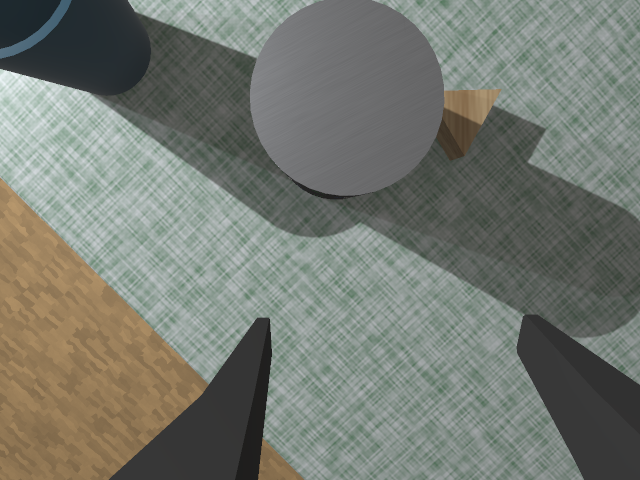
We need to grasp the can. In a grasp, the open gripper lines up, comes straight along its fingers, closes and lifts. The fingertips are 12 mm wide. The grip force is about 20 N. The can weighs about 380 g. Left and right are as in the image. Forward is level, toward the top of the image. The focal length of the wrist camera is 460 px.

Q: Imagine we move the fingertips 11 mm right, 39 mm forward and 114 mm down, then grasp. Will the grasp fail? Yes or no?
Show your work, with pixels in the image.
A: Open fingertips: (315, 193) and (442, 192)
Their height above the table: 60 mm
Way in: a finger hits the can at (315, 192).
Answer: Yes

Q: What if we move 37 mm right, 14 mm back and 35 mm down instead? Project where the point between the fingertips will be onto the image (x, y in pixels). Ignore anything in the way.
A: (488, 345)

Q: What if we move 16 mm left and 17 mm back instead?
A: (330, 398)
